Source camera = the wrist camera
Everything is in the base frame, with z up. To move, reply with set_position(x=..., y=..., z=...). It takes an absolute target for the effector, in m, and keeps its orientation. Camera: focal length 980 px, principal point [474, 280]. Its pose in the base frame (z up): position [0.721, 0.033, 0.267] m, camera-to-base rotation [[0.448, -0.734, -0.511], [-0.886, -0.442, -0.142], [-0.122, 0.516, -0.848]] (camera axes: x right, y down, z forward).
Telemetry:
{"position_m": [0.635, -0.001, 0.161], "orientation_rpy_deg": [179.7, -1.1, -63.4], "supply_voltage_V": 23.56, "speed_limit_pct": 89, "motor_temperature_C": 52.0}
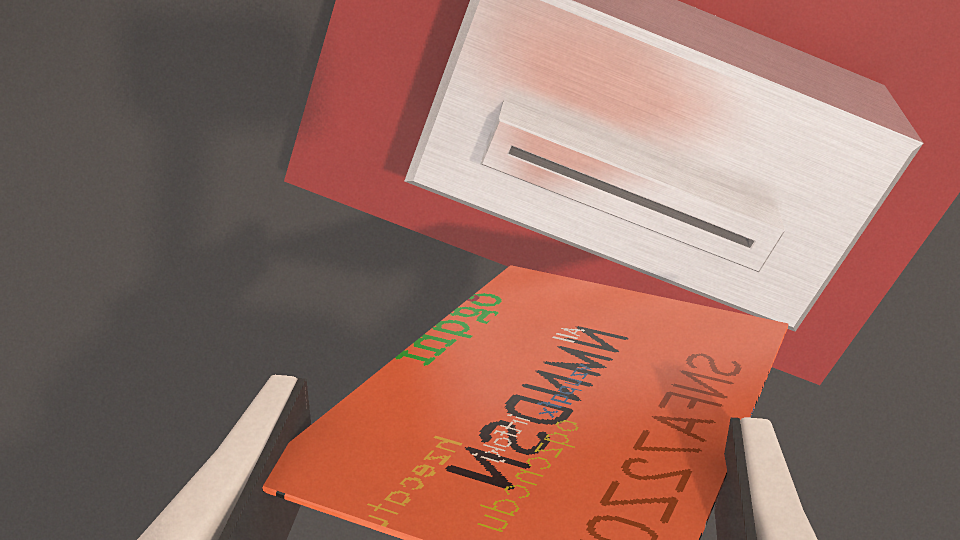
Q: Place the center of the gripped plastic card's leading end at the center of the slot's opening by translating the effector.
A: set_position(x=0.640, y=0.004, z=0.135)
